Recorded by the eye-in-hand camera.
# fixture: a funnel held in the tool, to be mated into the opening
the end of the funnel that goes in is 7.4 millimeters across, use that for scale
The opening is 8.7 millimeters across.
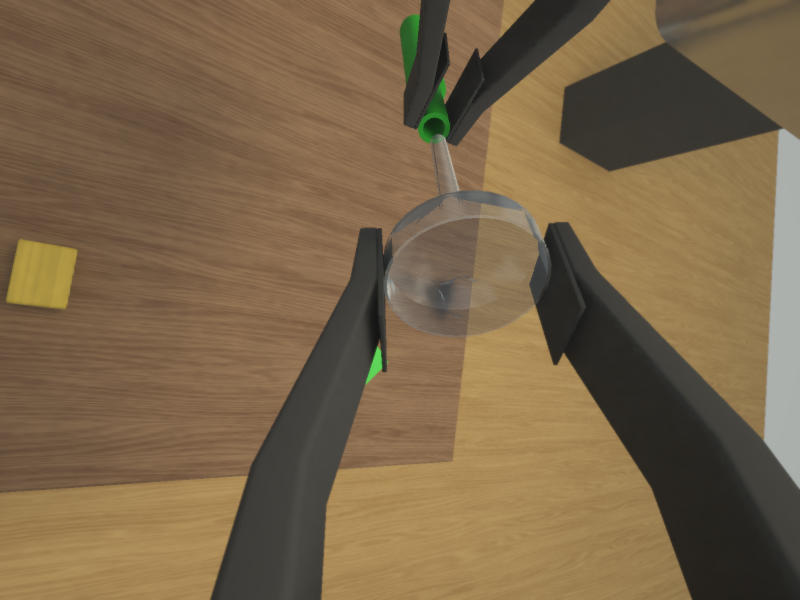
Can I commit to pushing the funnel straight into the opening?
Yes. It's lined up and straight, so guide it straight in.
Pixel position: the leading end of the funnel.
(437, 141)
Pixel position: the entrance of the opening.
(434, 128)
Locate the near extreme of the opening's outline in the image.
(431, 118)
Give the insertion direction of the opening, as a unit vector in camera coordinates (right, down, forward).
[-0.05, -0.72, 0.69]
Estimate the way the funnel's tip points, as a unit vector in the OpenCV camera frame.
[-0.05, -0.72, 0.70]
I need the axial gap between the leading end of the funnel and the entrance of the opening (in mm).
11 mm
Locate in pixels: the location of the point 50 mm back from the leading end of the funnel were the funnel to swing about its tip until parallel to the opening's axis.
(454, 222)
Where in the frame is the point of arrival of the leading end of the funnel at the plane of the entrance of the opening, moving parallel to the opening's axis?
(435, 128)
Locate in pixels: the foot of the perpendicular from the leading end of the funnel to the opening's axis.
(436, 142)
